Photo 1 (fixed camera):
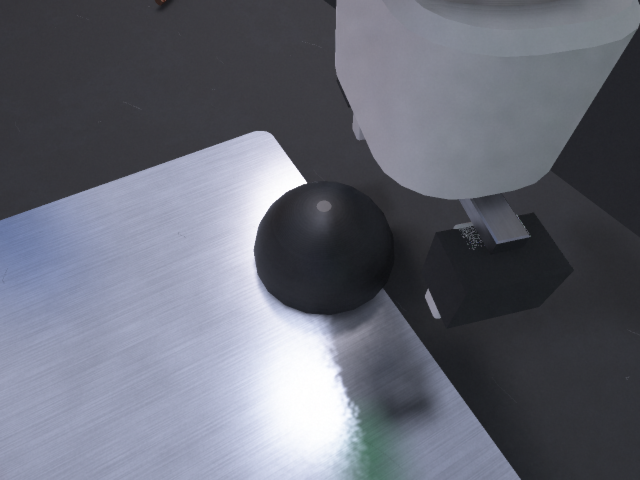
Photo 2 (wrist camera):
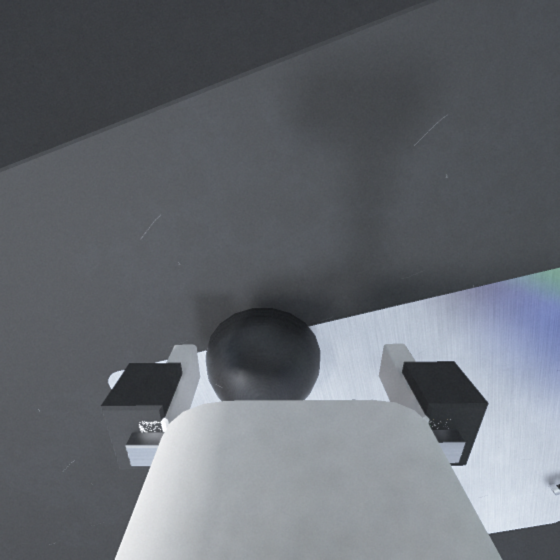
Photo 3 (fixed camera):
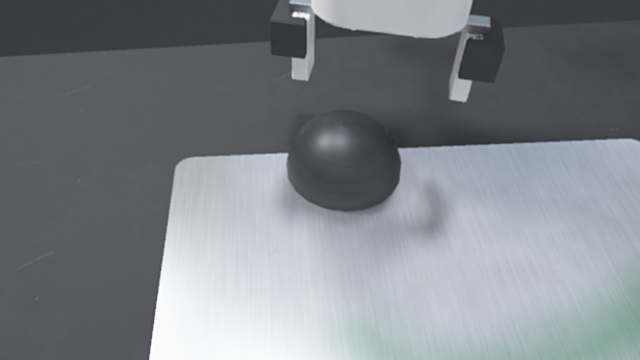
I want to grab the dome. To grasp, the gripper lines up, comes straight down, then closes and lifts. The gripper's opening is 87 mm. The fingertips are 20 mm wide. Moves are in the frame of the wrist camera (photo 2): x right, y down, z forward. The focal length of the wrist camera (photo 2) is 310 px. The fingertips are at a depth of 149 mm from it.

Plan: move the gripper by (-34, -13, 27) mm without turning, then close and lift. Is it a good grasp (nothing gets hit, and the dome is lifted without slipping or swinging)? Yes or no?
No

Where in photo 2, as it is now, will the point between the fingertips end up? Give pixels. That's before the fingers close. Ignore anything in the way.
(227, 326)

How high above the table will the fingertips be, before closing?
17 mm

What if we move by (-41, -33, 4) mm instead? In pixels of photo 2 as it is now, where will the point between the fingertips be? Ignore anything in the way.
(207, 292)

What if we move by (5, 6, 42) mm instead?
(296, 353)

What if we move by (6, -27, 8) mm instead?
(302, 303)

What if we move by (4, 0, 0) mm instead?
(298, 360)

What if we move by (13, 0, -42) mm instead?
(331, 392)

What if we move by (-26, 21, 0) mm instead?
(235, 405)

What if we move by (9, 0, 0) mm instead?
(308, 360)
